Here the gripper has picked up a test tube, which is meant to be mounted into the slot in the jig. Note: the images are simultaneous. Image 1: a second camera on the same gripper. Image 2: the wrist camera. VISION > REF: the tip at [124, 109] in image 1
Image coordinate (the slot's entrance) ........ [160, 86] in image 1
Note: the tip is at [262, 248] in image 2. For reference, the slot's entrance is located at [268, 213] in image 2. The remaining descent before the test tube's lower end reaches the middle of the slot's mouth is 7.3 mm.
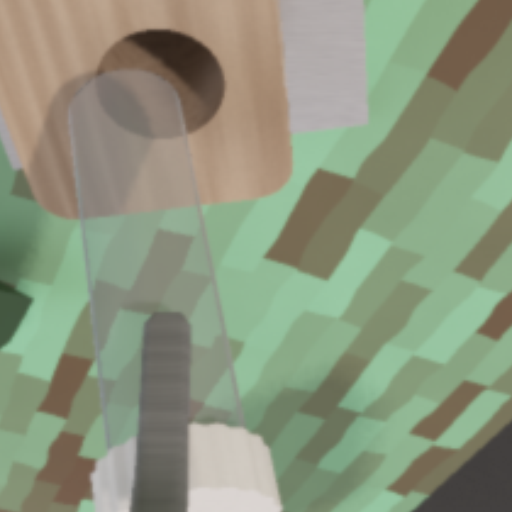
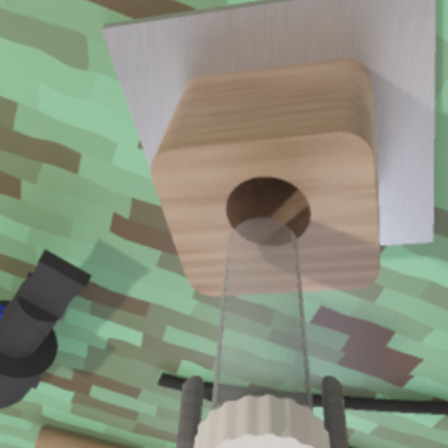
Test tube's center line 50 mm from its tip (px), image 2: [262, 381]

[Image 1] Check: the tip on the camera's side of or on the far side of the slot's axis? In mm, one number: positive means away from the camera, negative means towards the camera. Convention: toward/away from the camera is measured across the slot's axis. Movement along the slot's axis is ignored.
-0.2
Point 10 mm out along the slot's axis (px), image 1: [158, 123]

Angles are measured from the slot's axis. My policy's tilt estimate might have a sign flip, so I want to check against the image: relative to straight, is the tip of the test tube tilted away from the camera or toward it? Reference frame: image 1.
The tip is tilted toward the camera.

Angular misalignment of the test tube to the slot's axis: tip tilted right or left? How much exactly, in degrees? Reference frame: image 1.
Left, 10 degrees

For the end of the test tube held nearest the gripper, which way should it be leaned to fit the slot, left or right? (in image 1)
left
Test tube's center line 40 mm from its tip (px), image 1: [155, 306]
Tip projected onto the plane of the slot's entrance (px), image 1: [126, 82]
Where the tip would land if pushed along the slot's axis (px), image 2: [265, 230]

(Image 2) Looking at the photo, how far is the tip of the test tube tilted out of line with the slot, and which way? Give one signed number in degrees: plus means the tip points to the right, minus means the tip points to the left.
-5°

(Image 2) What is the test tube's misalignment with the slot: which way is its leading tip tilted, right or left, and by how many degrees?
Left, 5 degrees
